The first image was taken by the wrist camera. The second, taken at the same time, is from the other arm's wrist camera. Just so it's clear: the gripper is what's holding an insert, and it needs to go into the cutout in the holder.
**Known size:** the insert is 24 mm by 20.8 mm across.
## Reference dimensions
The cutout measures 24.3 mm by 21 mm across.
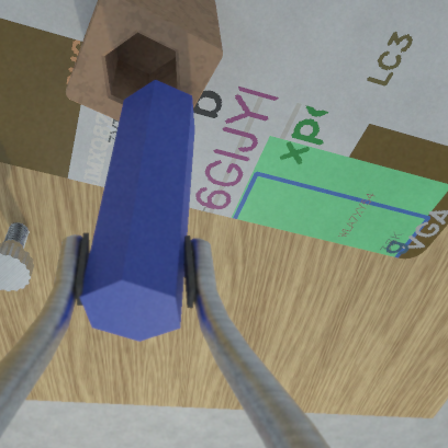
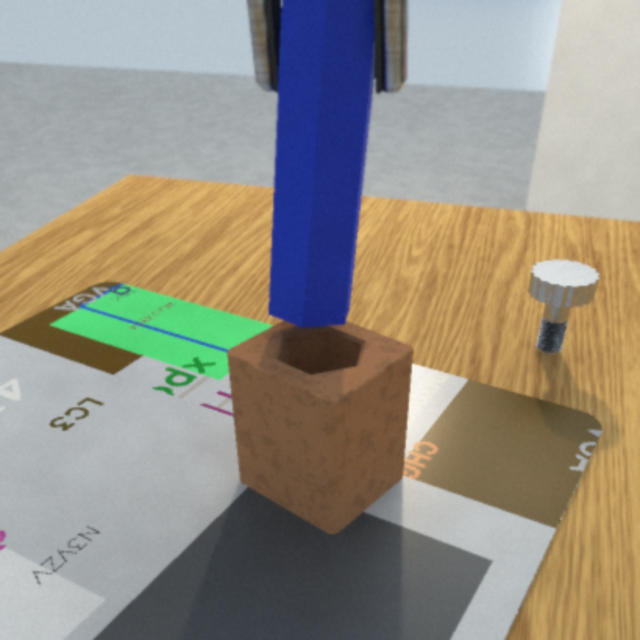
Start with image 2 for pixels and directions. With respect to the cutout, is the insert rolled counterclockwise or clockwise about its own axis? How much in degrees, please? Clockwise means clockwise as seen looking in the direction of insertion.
2° counterclockwise
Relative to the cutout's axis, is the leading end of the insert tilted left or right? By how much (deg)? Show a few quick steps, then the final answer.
Leading end at [309, 311]
50 mm back along its center line: [325, 109]
If it were straight, that would be at [306, 113]
The difference has a component of 19.3 px right
At about 4.28 px/mm, that's 19.3 / 4.28 = 4.5 mm
Its tail end leans asin(4.5 / 50) = 5° that way, so its leading end points left
So: 5° left
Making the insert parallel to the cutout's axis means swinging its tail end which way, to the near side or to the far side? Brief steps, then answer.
If it were straight, the insert would be seen about 64° from end-on
It's seen about 70° from end-on
Its tail end leans 70 - 64 = 6° to the far side, so its leading end points to the near side
So: Near side
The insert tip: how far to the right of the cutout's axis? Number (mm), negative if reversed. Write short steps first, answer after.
Leading end at [309, 311], cutout at [320, 349]
Gap along the axis ≈ 5.3 mm
Pushed straight in, it lands at [310, 329]
Its miss has a component of 9.9 px left
Scale that way ≈ 3.66 px/mm
Offset = 9.9 / 3.66 = 2.7 mm
So: -2.7
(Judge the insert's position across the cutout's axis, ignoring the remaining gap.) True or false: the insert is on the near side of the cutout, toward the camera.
False
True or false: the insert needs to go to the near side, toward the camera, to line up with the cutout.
True
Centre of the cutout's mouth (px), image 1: [141, 74]
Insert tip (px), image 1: [160, 114]
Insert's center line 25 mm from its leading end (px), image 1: [152, 167]
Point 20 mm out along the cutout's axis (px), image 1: [138, 105]
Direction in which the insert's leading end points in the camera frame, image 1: [0.09, -0.78, 0.62]
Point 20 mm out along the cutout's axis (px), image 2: [319, 278]
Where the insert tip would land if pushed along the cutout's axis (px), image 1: [160, 106]
